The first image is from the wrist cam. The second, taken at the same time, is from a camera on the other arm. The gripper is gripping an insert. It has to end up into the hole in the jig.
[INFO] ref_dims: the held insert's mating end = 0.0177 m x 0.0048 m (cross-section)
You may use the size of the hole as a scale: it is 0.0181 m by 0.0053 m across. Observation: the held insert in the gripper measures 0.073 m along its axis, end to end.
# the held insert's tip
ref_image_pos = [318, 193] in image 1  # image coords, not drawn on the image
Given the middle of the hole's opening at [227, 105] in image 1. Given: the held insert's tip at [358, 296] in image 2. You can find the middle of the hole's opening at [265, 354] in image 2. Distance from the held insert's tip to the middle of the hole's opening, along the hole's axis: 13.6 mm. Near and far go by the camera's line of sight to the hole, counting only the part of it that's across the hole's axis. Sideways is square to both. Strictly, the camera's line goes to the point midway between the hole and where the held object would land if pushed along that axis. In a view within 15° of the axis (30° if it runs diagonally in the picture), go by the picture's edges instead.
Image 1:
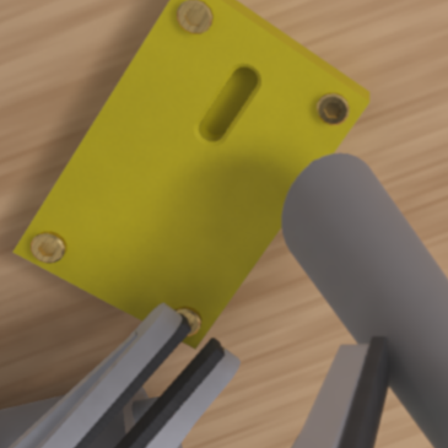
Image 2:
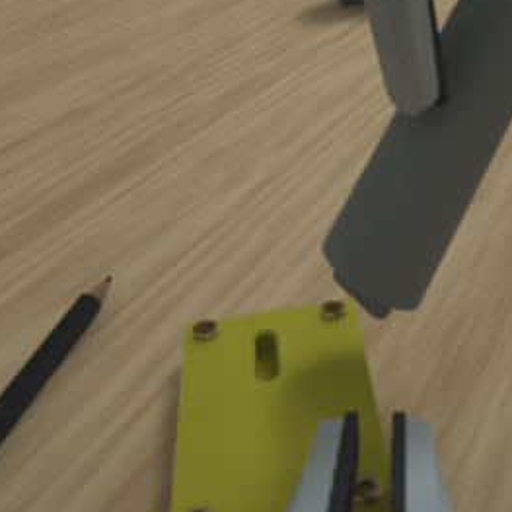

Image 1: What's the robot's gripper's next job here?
Swing the insert's rear end 30 degrees to the left and 7 degrees toward the viewer, pivoting on its tip. Roll it 37 degrees clockwise, as seen from its rear end. Shift the insert 23 mm to the left and 6 mm toward the viewer. Then push it straight in.
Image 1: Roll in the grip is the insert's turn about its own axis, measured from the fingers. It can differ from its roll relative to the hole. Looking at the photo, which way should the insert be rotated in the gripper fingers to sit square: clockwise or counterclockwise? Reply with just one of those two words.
counterclockwise
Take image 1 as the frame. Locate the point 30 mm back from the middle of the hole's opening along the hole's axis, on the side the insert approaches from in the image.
[201, 144]
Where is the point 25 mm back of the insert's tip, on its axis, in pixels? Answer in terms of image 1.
[371, 268]
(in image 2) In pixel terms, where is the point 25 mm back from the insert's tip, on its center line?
[407, 204]
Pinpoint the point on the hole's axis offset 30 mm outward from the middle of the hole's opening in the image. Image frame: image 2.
[240, 247]
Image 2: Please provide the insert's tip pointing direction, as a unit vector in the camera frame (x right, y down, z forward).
[-0.45, 0.76, 0.47]
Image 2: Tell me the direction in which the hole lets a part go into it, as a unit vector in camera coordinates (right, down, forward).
[0.05, 0.78, 0.62]
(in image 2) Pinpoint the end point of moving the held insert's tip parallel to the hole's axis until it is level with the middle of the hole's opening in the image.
[364, 342]
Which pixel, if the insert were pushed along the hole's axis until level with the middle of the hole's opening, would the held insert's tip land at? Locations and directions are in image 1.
[321, 173]
